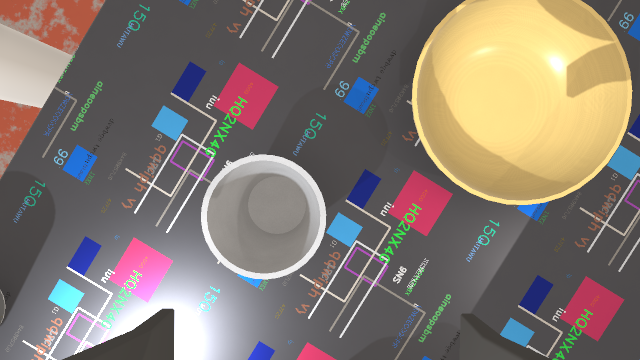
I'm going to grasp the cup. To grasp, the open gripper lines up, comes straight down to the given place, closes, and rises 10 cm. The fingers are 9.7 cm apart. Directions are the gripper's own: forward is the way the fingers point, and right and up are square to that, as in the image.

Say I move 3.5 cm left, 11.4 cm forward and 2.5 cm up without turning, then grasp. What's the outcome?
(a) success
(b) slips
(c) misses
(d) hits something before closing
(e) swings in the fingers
a
